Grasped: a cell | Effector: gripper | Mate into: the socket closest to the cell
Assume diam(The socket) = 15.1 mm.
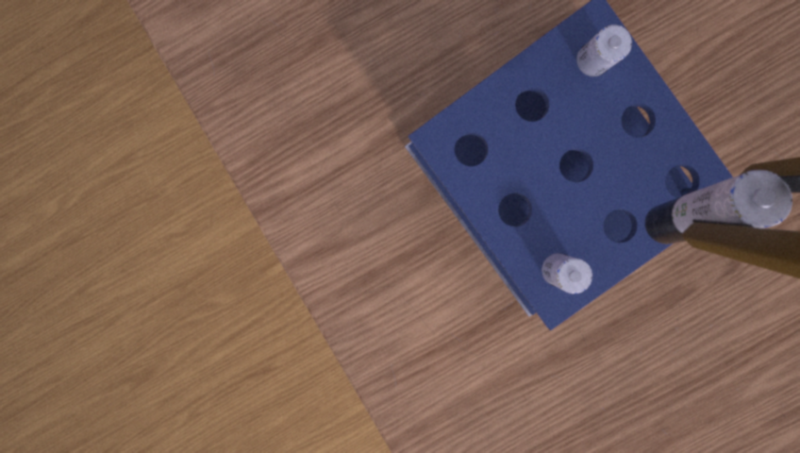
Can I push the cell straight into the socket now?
No. Swing the cell's back end 9° down in the image and 5° farther from the camera, pivoting on its leading end. Move the cell 1.8 mm down in the image and 3.5 mm farther from the camera. Then push it straight in.
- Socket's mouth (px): (620, 226)
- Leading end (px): (665, 224)
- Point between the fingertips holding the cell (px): (719, 205)
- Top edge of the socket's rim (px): (621, 209)
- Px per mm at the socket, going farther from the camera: 2.3
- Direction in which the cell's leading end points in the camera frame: [0.10, 0.12, 0.99]
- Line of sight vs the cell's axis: 25°
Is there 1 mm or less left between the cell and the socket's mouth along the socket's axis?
No
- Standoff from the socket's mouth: 41.8 mm
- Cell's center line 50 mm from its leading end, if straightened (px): (780, 230)
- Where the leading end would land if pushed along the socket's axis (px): (612, 221)
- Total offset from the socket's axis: 4.0 mm
